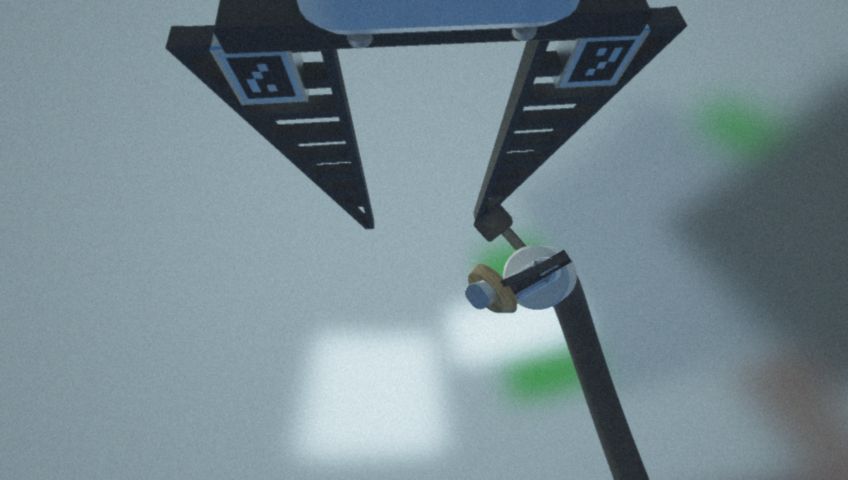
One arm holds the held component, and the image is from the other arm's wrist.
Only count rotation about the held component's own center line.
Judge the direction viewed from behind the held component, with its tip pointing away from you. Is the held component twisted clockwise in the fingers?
yes
